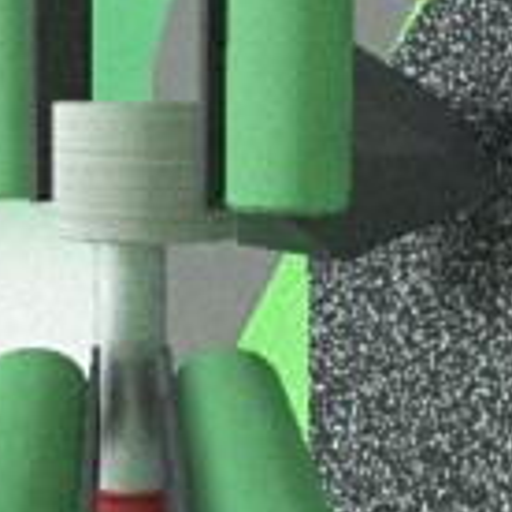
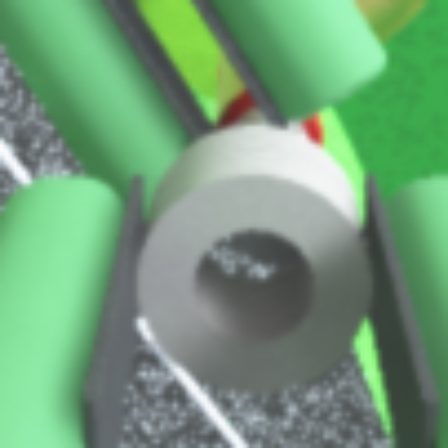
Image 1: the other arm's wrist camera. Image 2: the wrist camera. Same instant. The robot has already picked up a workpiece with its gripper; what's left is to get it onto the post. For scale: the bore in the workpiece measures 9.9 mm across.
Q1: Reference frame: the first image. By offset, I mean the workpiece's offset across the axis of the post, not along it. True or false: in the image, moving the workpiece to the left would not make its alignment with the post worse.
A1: True

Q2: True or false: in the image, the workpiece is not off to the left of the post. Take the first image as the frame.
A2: True

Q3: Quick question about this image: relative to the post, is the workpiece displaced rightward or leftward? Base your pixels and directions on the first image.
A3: It's displaced rightward.

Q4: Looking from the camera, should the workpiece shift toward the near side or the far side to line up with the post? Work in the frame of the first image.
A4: Far side
